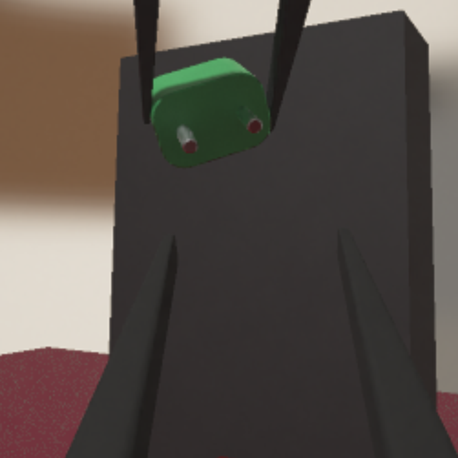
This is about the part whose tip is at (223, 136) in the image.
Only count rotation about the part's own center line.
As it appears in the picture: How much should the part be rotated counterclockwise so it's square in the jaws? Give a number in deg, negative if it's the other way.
-21
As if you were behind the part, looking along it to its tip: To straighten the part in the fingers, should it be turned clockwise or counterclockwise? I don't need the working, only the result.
Counterclockwise
